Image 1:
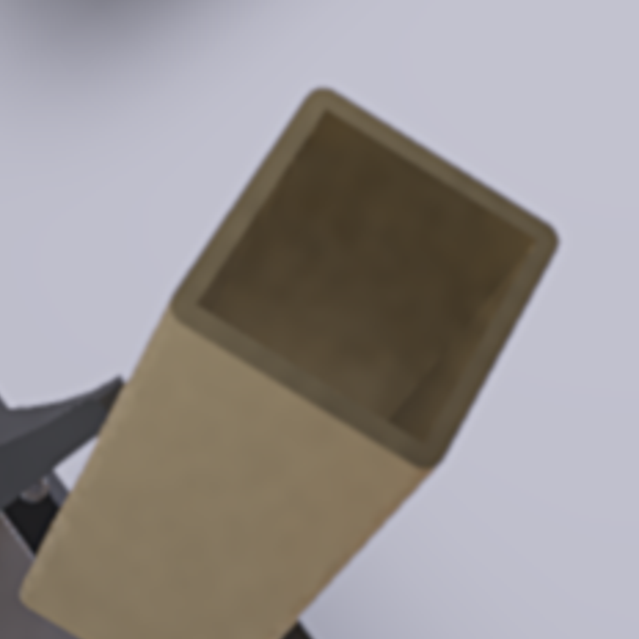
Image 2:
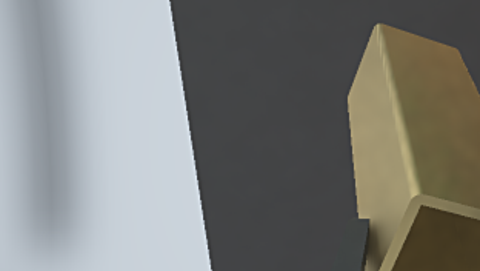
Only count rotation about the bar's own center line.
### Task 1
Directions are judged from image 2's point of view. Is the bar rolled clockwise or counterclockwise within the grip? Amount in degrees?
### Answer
Clockwise, 20 degrees

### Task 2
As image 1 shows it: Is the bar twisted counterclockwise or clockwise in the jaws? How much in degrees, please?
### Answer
Counterclockwise, 20 degrees

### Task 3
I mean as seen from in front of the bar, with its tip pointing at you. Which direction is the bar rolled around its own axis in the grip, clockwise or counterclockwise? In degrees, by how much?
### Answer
Counterclockwise, 20 degrees

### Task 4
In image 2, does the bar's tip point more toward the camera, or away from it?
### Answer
Away

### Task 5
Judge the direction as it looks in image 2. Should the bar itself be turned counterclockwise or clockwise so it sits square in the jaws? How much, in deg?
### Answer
Counterclockwise, 20 degrees
